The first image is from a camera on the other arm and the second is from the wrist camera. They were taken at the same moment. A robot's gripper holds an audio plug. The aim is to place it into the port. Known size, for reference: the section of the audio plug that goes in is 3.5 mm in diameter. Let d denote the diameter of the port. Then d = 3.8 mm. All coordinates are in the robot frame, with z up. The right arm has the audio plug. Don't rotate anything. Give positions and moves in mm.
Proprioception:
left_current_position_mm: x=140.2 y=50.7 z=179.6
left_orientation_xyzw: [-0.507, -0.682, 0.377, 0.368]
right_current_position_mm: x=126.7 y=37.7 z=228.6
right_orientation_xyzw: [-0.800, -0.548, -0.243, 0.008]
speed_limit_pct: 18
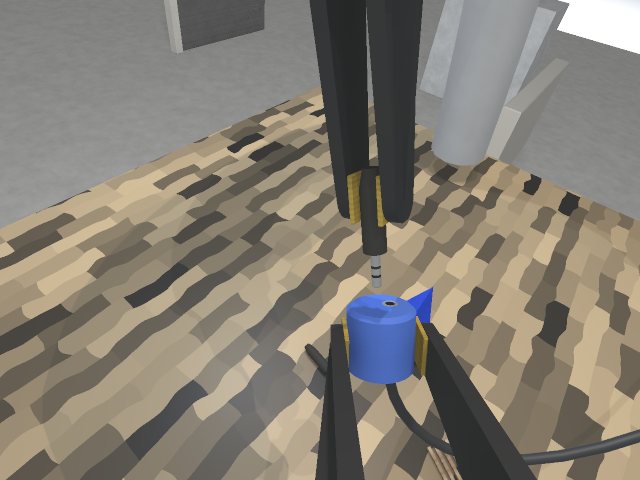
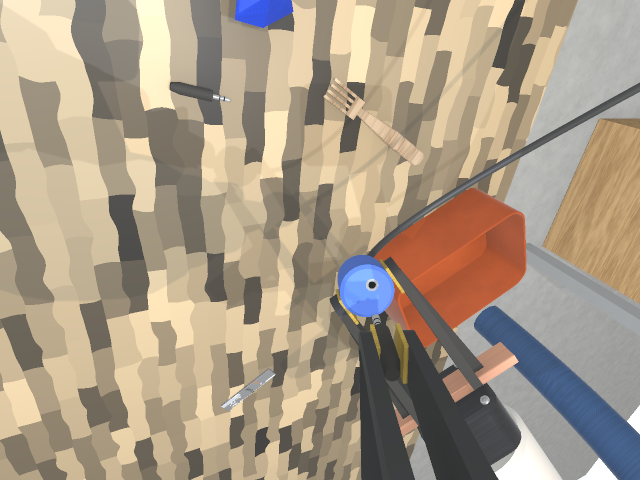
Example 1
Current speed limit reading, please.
18%
